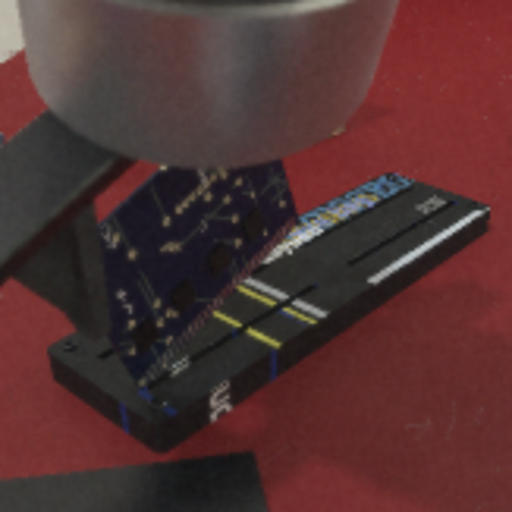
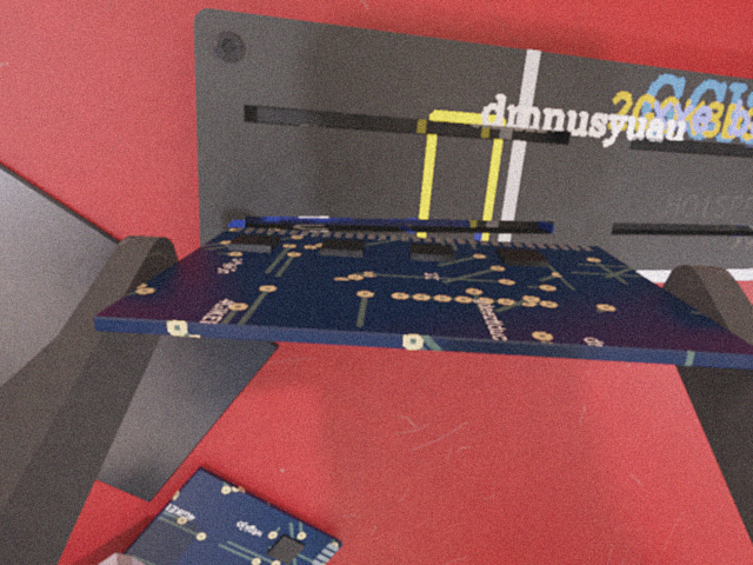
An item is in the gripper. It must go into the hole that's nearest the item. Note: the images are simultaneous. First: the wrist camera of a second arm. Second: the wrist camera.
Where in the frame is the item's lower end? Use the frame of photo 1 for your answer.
(224, 300)
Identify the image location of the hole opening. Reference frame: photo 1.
(238, 330)
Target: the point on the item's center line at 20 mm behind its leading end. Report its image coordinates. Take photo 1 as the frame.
(201, 246)
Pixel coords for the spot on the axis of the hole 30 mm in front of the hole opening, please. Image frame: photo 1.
(234, 234)
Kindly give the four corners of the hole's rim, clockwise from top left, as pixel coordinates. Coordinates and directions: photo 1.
(143, 384), (312, 282), (318, 285), (150, 389)
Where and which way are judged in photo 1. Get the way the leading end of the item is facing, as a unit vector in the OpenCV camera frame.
[0.25, 0.61, 0.75]
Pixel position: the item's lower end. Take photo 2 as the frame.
(412, 240)
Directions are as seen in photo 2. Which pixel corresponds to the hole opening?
(413, 225)
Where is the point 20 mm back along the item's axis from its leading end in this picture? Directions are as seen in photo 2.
(415, 270)
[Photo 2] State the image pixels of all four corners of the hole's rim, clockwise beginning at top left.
(246, 216), (553, 221), (551, 233), (246, 230)
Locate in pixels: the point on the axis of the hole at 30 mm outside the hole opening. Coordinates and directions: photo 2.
(482, 266)
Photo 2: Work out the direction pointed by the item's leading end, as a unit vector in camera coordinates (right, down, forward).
[0.04, -0.31, 0.95]
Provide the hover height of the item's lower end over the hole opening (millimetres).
12.4
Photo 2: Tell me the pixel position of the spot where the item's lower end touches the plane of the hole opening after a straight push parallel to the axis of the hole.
(390, 226)
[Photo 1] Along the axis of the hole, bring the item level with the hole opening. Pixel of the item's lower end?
(226, 338)
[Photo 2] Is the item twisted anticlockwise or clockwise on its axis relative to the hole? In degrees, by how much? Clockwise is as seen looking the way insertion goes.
2° anticlockwise
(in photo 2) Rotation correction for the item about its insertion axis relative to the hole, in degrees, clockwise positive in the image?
+2
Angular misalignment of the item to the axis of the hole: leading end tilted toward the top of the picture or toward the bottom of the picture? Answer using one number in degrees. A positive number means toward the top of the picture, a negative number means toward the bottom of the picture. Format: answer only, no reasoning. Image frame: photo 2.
-2
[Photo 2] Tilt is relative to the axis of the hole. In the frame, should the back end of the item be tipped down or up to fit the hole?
down
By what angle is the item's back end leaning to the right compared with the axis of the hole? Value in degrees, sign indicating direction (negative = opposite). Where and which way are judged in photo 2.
-19
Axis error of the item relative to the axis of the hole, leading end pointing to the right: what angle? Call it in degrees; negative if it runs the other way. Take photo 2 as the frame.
+19
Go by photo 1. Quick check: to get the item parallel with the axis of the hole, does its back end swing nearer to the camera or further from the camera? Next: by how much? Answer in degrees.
14° further
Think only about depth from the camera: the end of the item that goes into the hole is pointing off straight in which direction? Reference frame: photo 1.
Away from the camera
